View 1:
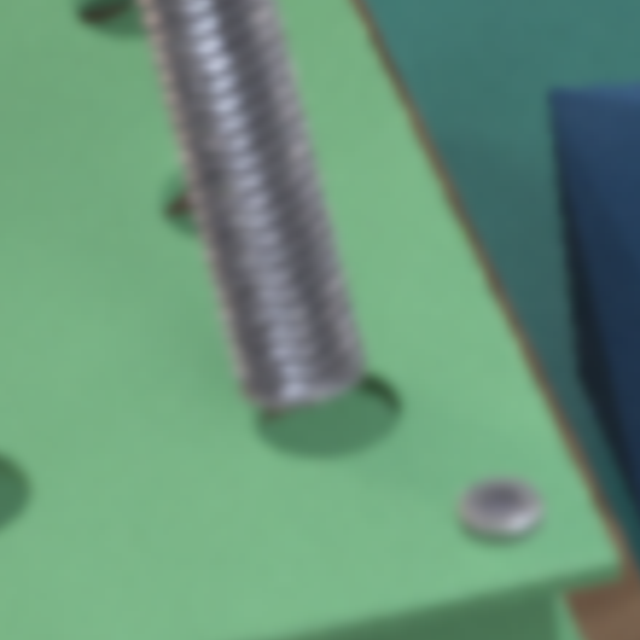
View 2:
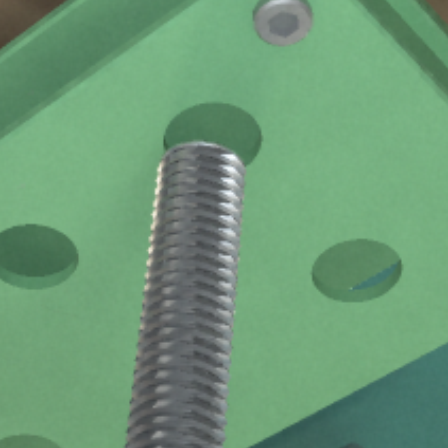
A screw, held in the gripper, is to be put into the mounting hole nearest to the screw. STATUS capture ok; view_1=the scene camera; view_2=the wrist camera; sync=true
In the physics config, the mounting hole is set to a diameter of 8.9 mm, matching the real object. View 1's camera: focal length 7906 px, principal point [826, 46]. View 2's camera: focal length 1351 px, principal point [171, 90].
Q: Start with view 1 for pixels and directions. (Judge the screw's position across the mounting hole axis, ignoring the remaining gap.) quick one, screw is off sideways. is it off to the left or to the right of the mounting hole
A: to the left

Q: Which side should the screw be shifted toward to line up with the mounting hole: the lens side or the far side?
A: the lens side

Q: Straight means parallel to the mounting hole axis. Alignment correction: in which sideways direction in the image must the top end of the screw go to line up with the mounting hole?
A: Right

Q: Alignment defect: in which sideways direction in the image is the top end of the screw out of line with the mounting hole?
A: Left

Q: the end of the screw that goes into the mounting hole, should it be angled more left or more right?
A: left

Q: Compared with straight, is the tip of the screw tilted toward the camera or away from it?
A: The tip is tilted 12° toward the camera.

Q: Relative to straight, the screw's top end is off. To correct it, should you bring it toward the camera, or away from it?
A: toward

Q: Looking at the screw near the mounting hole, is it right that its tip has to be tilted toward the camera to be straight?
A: No
